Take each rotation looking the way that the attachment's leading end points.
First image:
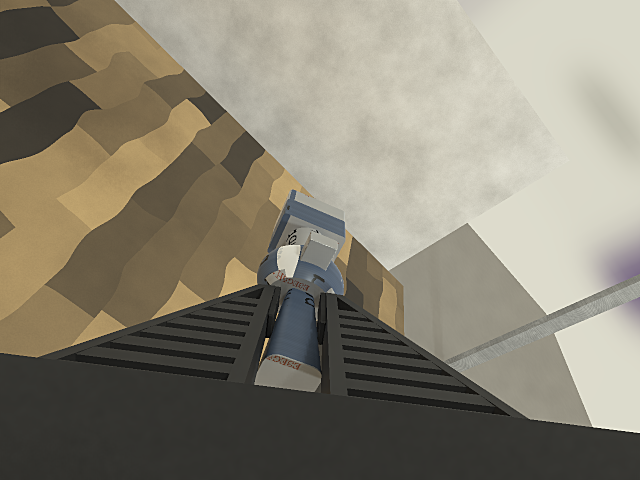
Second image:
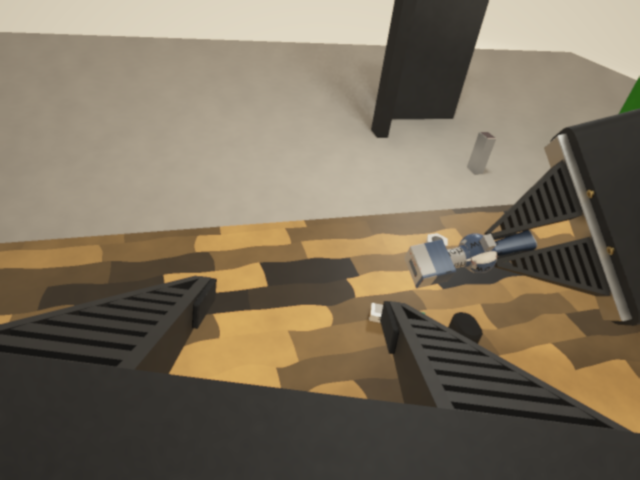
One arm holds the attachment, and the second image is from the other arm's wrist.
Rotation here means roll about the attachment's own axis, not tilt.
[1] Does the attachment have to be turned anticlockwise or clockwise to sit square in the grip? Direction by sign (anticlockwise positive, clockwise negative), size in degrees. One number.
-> 17

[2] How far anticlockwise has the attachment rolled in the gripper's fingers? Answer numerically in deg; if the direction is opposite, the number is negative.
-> -17

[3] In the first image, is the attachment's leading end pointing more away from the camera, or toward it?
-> away
